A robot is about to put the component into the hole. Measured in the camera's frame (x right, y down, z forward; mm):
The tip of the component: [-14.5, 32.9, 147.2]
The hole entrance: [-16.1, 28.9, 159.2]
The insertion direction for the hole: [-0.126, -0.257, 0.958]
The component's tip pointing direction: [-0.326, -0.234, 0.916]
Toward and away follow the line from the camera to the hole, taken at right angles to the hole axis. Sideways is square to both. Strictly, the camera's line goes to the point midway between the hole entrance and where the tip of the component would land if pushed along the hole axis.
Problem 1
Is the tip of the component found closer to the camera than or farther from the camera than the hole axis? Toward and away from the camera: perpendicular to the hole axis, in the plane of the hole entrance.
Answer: Farther
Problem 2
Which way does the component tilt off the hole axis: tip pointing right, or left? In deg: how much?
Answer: Left, 12°
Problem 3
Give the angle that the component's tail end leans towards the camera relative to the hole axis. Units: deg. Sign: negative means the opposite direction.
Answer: 0
